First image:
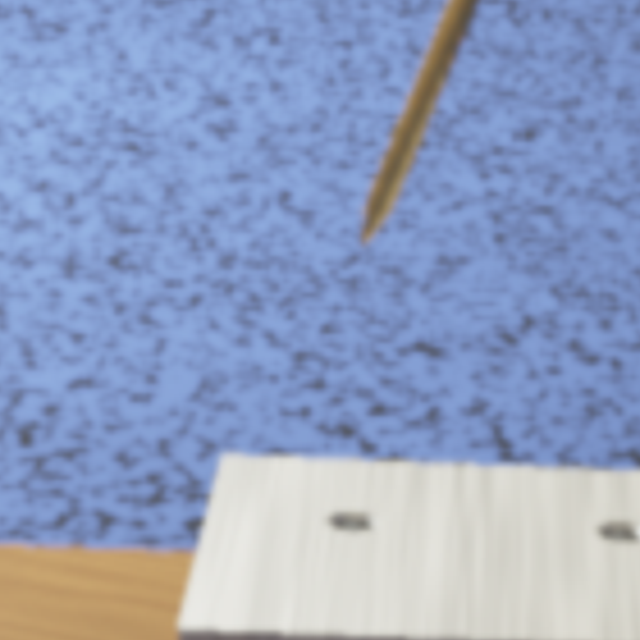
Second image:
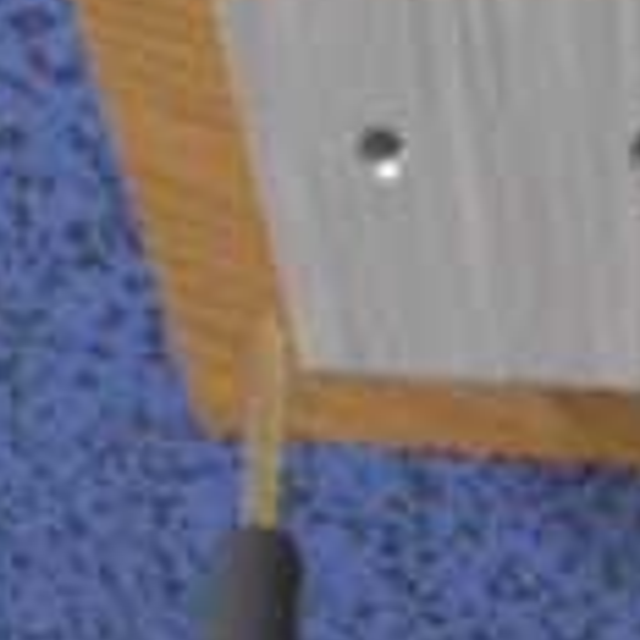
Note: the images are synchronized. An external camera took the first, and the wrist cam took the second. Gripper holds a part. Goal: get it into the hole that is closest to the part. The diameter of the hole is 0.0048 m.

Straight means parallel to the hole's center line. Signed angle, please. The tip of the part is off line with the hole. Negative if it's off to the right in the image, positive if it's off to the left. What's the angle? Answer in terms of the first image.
20°

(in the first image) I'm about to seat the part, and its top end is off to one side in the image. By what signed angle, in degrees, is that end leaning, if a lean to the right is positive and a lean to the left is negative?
20°

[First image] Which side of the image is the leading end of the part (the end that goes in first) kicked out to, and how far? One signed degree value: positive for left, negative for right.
20°

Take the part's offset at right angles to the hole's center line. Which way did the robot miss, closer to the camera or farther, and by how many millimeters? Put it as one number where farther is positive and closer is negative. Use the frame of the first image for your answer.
+2 mm

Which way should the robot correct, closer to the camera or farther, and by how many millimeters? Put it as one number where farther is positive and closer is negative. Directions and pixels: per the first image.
-2 mm
